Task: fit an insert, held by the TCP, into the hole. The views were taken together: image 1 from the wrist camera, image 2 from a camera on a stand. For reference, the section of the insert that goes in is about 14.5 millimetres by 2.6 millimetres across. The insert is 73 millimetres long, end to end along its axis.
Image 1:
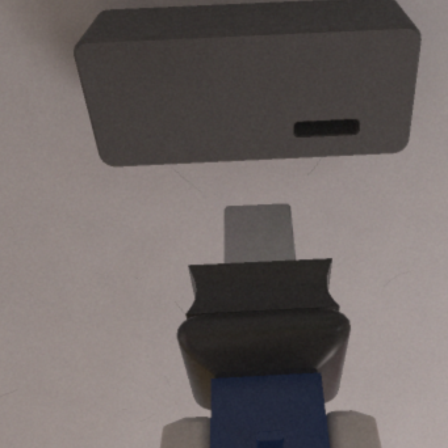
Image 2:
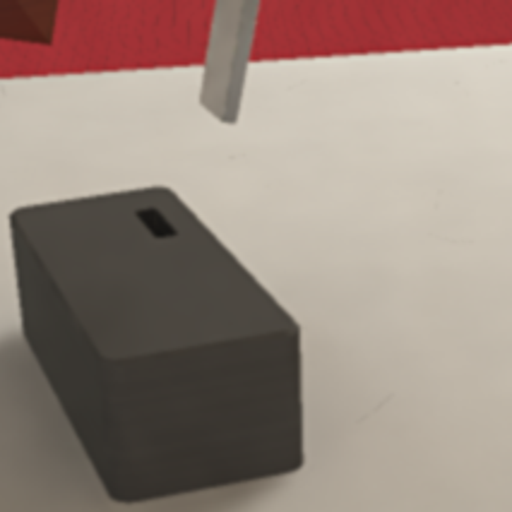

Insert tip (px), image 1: (257, 208)
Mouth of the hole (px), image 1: (326, 128)
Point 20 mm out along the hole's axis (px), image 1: (336, 169)
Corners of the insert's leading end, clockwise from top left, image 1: (225, 206), (289, 203), (288, 210), (226, 213)
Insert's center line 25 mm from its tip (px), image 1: (262, 305)
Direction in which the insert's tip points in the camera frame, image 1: [-0.06, -0.78, 0.62]
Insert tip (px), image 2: (217, 113)
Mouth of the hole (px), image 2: (155, 222)
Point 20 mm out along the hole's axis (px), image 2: (147, 109)
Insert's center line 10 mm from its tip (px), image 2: (228, 50)
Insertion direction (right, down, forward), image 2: [0.07, 0.85, 0.52]
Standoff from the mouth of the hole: 22.6 mm
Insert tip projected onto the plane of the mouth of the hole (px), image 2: (223, 247)
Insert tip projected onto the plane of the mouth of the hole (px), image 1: (256, 158)
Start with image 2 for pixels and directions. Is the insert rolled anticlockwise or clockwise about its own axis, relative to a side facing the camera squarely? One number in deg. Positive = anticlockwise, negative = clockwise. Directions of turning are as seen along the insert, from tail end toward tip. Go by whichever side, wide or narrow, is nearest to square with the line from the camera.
+18.2
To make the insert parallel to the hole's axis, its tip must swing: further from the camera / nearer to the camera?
Further
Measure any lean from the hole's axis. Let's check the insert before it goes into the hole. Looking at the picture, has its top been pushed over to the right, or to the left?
Right
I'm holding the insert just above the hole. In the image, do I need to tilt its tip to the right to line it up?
Yes
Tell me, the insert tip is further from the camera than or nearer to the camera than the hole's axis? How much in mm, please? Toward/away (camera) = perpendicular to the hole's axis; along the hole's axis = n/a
15.0 mm nearer
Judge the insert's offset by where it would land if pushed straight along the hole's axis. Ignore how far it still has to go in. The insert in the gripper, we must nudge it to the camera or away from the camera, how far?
Away from the camera, 15.0 mm.
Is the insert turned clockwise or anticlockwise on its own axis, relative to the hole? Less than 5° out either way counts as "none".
none
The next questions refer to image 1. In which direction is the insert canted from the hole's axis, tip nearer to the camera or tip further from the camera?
Nearer
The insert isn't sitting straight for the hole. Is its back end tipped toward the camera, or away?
Away
